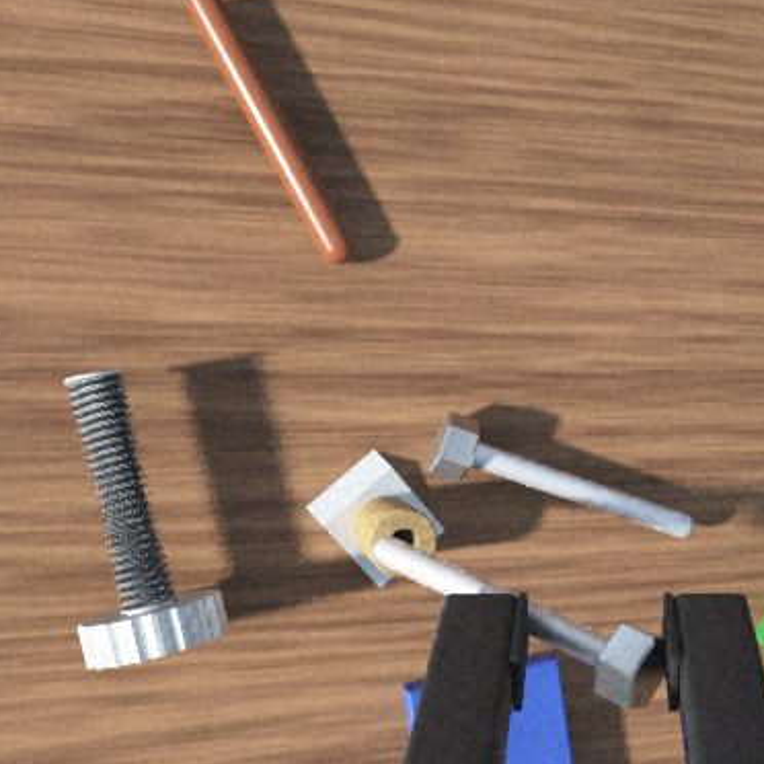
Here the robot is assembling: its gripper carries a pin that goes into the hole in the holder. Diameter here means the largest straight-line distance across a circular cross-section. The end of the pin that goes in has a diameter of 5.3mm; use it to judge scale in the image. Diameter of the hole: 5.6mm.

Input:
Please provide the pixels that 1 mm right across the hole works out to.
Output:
5.2
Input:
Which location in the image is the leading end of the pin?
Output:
(377, 545)
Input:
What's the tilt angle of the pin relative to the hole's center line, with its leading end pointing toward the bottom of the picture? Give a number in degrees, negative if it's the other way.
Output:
-13
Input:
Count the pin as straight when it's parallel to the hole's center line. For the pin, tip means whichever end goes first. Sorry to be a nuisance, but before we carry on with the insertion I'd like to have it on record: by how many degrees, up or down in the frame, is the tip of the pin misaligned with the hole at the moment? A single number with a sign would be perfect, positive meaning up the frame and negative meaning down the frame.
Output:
+13°
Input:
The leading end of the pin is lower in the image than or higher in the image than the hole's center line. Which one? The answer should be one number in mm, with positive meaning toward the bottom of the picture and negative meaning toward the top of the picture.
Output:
-1.3
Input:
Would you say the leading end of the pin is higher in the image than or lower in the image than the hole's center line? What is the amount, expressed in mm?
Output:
1.3 mm higher
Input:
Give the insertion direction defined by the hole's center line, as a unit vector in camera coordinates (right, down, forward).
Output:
[-0.43, -0.15, 0.89]
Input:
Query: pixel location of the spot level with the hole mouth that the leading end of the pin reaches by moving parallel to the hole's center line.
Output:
(370, 539)
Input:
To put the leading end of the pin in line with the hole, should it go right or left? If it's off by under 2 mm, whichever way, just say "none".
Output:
Right
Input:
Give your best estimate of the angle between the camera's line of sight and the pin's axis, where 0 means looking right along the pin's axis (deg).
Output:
52
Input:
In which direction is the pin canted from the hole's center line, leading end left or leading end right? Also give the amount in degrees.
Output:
31 degrees left
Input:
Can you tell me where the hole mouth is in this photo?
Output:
(403, 542)
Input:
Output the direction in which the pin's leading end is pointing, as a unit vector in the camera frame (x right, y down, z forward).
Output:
[-0.82, -0.30, 0.48]
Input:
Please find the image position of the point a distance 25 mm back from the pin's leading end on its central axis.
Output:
(484, 596)
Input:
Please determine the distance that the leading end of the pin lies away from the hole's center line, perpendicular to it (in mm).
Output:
6.3
